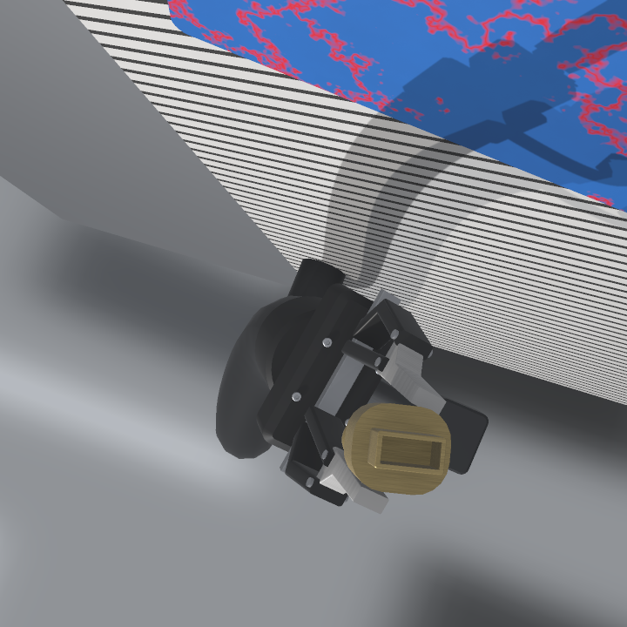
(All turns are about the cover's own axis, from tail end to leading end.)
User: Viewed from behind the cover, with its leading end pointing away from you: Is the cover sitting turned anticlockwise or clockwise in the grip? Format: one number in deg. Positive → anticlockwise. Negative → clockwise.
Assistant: -22

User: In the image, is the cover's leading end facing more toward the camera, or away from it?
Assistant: toward
